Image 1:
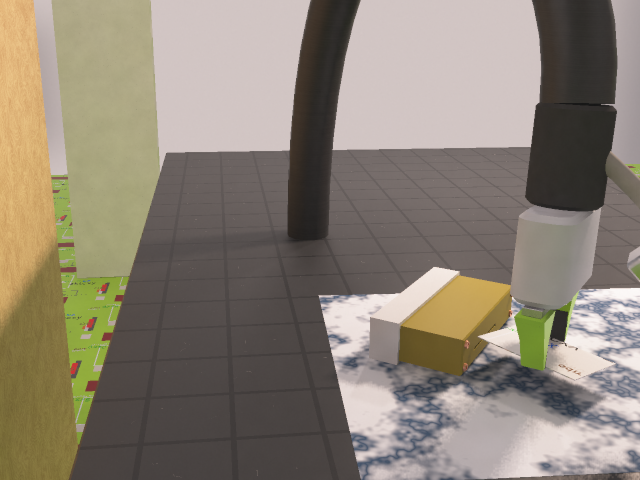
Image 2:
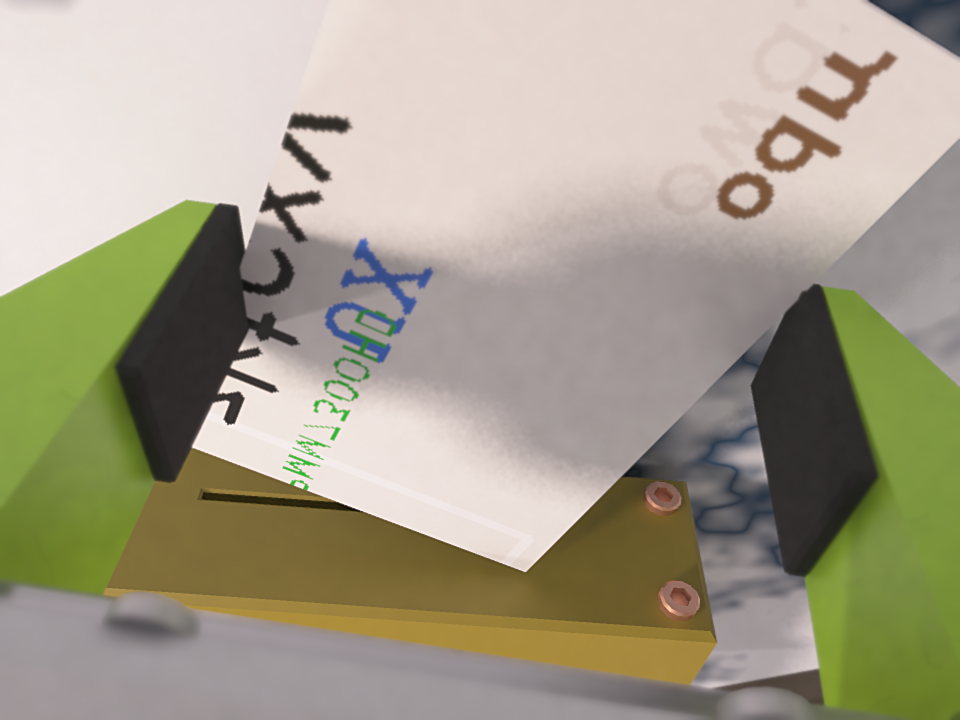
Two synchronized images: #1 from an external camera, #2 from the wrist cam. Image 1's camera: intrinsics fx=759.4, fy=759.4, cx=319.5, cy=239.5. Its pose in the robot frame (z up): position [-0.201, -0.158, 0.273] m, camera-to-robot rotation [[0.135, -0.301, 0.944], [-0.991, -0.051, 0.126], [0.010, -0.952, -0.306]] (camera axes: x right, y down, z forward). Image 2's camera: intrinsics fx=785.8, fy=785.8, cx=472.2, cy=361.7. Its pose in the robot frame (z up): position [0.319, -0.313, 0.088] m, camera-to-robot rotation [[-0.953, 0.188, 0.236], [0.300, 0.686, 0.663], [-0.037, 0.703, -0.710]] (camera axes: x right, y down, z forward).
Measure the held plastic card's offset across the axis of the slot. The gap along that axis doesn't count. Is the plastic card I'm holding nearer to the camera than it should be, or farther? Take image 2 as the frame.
It's nearer than it should be.
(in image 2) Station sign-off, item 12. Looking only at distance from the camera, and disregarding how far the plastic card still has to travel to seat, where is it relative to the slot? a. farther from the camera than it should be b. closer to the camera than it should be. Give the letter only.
b
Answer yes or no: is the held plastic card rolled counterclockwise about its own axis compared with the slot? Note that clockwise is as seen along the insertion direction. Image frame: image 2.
No
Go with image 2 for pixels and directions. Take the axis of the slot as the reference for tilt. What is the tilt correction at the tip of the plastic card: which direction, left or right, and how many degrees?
Right, 21°
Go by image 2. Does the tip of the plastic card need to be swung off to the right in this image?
Yes.
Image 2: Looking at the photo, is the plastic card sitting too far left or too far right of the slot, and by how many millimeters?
Too far left, 1 mm
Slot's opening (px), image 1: (485, 336)
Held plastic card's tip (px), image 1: (498, 330)
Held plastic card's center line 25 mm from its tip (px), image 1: (524, 341)
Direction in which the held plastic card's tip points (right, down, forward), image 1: [-0.63, -0.26, 0.73]
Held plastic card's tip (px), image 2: (362, 509)
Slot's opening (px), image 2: (370, 506)
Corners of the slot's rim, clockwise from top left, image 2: (208, 490), (531, 515), (531, 522), (205, 498)
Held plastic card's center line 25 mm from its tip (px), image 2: (429, 405)
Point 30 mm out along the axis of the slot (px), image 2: (366, 379)
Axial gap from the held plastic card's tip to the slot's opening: 11 mm
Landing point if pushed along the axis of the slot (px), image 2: (363, 548)
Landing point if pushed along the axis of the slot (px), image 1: (485, 327)
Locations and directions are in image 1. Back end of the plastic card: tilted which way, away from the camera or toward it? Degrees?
Toward the camera, 19°
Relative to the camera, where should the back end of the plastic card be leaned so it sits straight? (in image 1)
Away from the camera
